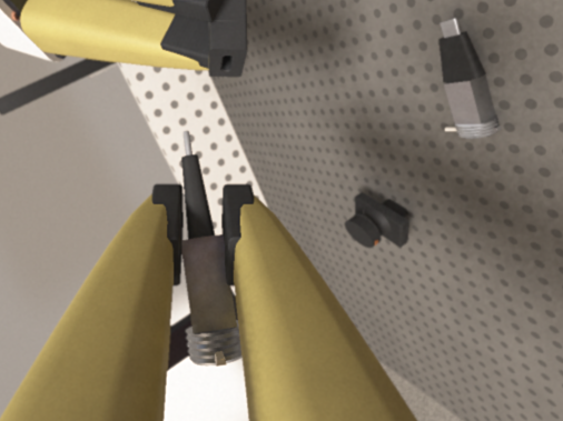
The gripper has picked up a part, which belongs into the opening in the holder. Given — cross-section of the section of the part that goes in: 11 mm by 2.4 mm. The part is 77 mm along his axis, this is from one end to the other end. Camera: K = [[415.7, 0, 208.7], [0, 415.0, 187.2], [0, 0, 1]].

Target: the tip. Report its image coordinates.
[186, 135]
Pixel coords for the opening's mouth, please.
[226, 64]
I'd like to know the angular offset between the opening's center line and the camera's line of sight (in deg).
63 degrees
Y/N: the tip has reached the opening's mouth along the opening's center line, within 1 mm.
no
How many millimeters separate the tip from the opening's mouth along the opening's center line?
29 mm
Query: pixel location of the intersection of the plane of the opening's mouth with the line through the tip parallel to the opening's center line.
[186, 60]
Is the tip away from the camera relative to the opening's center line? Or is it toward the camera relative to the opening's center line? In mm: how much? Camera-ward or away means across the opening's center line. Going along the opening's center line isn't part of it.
toward, 3 mm
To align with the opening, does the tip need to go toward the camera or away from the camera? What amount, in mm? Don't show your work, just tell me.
away, 3 mm
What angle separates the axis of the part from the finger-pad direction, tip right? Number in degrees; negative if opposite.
-8
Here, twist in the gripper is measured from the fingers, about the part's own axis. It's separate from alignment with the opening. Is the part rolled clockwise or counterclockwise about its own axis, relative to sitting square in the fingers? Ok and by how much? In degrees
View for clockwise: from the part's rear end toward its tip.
0 degrees
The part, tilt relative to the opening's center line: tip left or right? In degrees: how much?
left, 8 degrees
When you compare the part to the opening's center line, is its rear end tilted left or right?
right
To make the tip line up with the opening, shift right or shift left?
right
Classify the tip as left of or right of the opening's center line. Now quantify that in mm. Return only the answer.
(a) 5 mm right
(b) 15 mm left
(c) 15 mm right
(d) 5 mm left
b
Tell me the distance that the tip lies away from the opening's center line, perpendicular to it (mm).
15 mm
